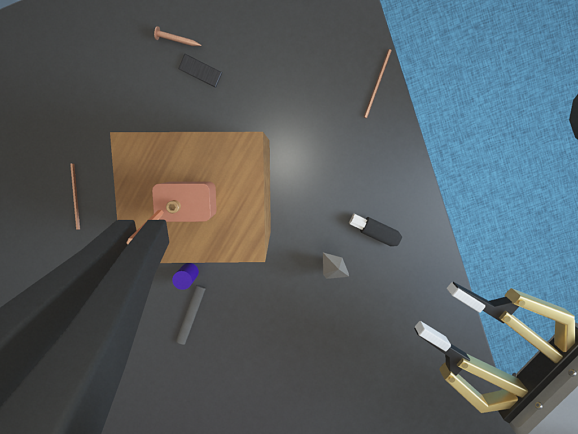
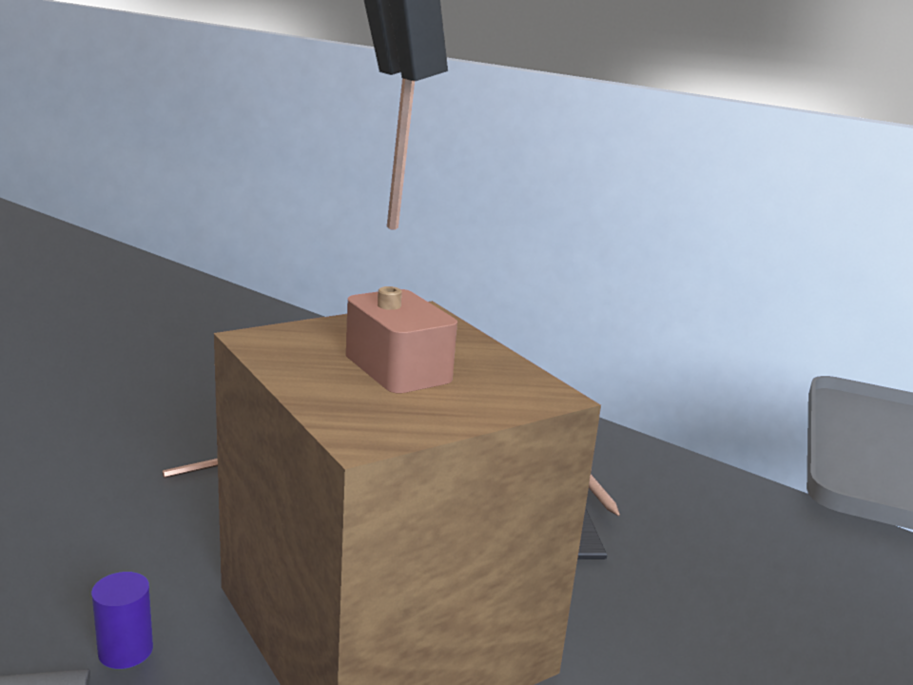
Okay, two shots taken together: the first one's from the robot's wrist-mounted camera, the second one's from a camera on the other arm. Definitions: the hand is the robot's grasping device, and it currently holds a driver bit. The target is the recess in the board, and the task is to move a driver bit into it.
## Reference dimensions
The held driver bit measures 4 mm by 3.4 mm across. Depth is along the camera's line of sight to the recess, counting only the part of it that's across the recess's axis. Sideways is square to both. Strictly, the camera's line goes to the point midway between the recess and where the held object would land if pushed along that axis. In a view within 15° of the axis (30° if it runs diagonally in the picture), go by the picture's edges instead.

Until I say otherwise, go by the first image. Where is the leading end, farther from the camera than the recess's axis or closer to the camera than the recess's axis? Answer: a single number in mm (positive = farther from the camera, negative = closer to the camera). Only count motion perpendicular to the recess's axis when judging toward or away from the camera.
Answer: 0.2

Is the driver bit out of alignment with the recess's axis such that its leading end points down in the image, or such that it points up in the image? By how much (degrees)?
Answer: 5° up

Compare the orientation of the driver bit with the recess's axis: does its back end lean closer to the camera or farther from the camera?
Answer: closer

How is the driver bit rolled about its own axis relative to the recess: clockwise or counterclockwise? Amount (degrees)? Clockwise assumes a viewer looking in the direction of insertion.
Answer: Can't tell exactly from this view: somewhere between 12° clockwise and 19° counterclockwise. I'd look again from closer, or from another side.
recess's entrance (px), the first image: (172, 207)
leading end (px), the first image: (160, 212)
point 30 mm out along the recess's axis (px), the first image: (155, 214)
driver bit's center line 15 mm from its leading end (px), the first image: (155, 217)
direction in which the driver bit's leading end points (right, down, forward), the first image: [-0.18, -0.19, 0.97]
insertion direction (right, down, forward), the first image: [-0.01, -0.16, 0.99]
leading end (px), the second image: (392, 227)
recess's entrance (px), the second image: (390, 289)
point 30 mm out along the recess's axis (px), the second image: (394, 204)
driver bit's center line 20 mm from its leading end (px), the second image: (398, 171)
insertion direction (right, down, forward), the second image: [-0.08, 0.92, 0.38]
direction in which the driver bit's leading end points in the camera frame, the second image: [-0.14, 0.84, 0.52]
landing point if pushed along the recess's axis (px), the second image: (389, 289)
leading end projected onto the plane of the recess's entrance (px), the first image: (171, 207)
